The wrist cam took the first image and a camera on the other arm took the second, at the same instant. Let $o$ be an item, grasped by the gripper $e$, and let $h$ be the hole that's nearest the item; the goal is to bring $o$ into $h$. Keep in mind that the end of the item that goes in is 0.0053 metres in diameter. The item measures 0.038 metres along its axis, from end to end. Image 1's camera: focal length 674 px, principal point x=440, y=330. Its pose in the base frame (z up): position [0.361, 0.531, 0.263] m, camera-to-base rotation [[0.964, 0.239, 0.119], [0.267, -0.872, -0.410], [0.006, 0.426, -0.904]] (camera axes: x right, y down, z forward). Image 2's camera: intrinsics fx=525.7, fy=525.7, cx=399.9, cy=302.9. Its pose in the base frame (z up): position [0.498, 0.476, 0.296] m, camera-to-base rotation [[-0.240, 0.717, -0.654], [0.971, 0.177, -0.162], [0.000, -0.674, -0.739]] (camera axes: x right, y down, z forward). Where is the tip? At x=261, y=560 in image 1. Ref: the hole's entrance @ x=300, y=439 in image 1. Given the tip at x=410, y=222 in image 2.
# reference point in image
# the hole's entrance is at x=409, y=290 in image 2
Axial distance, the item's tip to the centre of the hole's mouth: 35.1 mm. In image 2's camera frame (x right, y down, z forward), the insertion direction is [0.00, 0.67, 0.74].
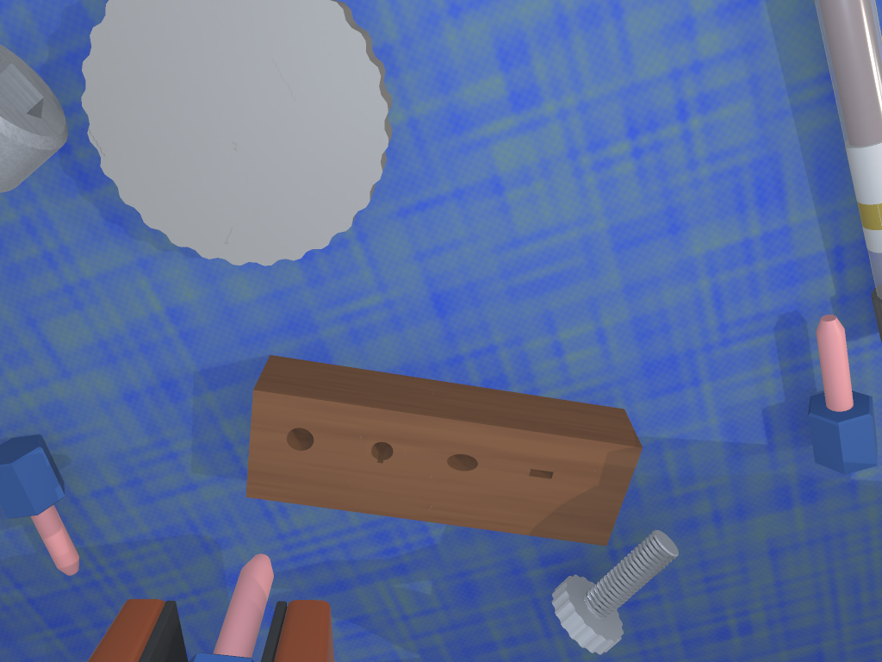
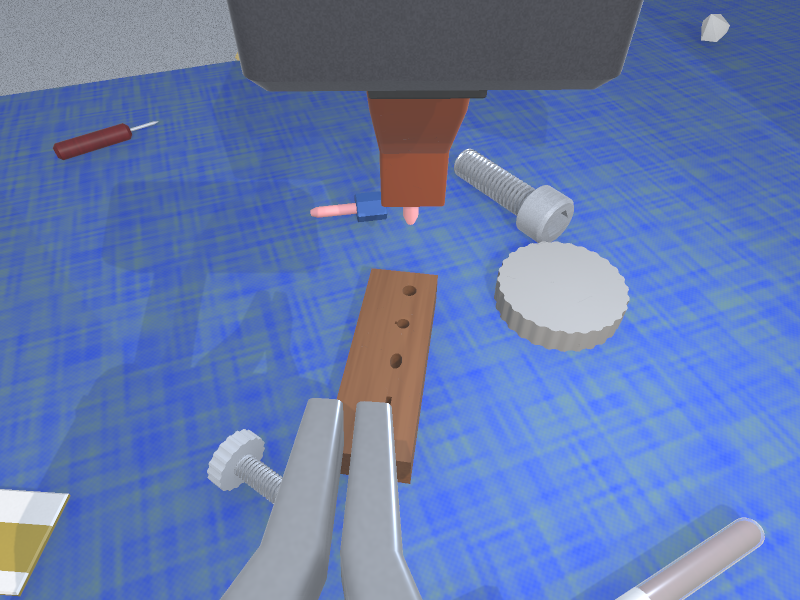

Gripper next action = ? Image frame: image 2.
It's lined up and straight, so guide it straight in.
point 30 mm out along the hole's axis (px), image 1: x=268, y=538
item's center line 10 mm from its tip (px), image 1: x=246, y=608
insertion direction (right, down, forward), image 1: [-0.01, -0.43, 0.90]
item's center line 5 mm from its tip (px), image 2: x=410, y=210
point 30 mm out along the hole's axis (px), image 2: x=410, y=233
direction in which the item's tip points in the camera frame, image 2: [0.00, 0.67, 0.74]
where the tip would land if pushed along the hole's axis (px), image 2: x=409, y=290
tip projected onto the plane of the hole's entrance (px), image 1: x=300, y=439
